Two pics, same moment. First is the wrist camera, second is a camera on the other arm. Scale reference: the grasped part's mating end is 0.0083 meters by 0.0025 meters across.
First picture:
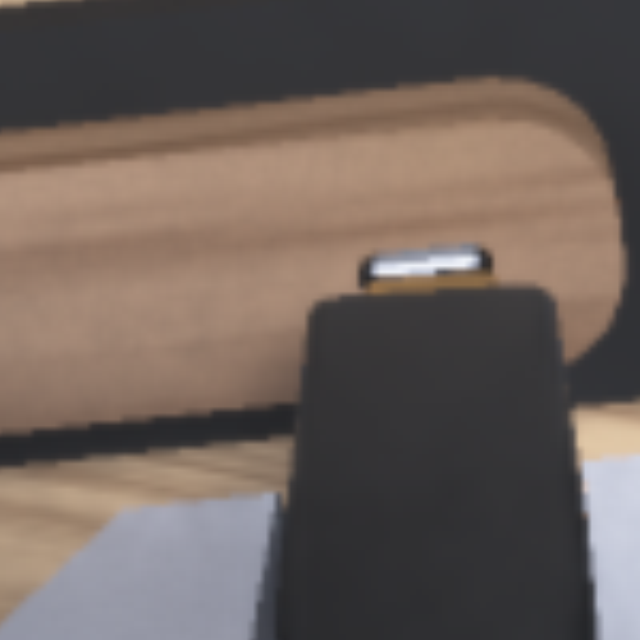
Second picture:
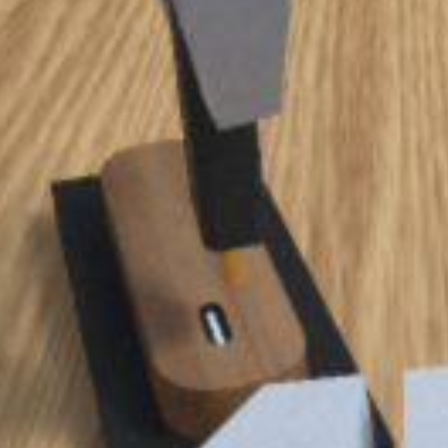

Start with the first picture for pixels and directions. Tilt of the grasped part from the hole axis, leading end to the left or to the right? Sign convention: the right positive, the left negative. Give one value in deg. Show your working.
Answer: Leading end at (433, 291)
30 mm back along its center line: (438, 573)
If it were straight, that would be at (420, 567)
The difference has a component of 18.4 px to the right
At about 21.46 px/mm, that's 18.4 / 21.46 = 0.9 mm
Its tail end leans asin(0.9 / 30) = 2° that way, so its leading end points to the left
Answer: -2
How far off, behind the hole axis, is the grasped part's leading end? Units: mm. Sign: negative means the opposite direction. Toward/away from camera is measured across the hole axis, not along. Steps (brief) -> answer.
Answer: The first picture: leading end at (433, 291), hole at (425, 271)
The second picture: leading end at (232, 265), hole at (215, 323)
Let g be the gap along the axis, d the offset away from the first picture's camera, and s the offset to the right in the first picture
s ≈ 0.6 mm
In the first picture it looks 1.2 mm out along the axis: 0.42 g + 0.91 d = 1.2
In the second picture it looks 6.8 mm out along the axis: 0.8 g + 0.01 d - 0.6 s = 6.8
Solving: g = 9.0 mm, d = -2.8 mm
Answer: -2.8
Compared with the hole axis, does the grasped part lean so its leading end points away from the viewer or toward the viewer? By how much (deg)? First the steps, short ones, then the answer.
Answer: Leading end at (433, 291)
30 mm back along its center line: (438, 573)
If it were straight, that would be at (420, 567)
The difference has a component of 5.2 px away from the viewer
At about 18.43 px/mm, that's 5.2 / 18.43 = 0.3 mm
Its tail end leans asin(0.3 / 30) = 1° that way, so its leading end points toward the viewer
Answer: 1° toward
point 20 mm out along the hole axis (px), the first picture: (416, 421)
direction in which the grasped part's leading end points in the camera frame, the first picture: [-0.03, -0.36, 0.93]
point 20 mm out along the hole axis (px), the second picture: (201, 188)
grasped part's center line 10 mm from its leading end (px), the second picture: (225, 197)
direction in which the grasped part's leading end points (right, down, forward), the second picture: [0.01, 0.86, 0.52]
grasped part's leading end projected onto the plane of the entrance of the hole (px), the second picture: (237, 323)
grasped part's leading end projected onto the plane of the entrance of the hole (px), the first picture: (436, 232)
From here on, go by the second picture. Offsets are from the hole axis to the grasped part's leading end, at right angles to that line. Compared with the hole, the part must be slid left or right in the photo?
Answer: Left
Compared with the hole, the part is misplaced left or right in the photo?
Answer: Right
